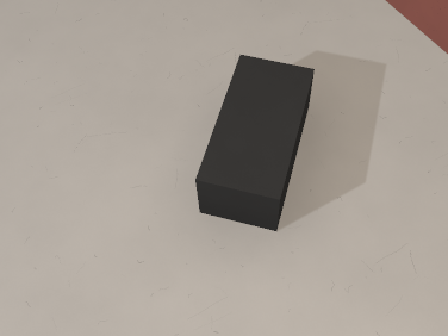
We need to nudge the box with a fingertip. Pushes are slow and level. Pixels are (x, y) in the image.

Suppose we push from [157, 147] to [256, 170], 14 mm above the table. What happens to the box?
It slides, and turns counterclockwise by about 35° (seen from above).
